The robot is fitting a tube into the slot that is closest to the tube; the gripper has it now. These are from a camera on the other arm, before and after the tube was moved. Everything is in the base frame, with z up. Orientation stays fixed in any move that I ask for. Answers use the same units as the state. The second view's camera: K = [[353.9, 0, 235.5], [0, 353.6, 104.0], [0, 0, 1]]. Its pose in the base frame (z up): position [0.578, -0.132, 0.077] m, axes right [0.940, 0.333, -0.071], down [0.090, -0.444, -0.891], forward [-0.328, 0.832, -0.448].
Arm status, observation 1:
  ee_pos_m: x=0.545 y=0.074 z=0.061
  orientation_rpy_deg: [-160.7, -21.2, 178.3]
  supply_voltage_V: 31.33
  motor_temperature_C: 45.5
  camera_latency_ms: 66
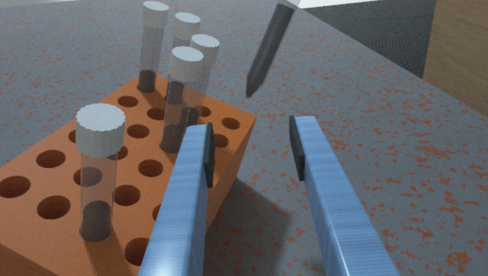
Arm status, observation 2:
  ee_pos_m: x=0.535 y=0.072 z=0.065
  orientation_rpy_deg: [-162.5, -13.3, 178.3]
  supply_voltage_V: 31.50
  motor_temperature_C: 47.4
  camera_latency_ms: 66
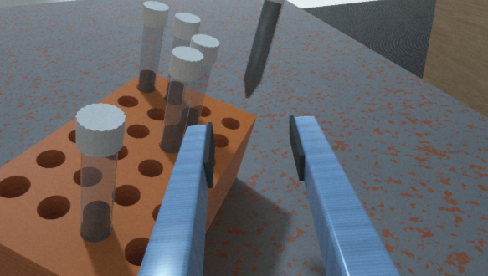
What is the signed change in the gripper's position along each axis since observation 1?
x=-0.010 y=-0.002 z=0.004
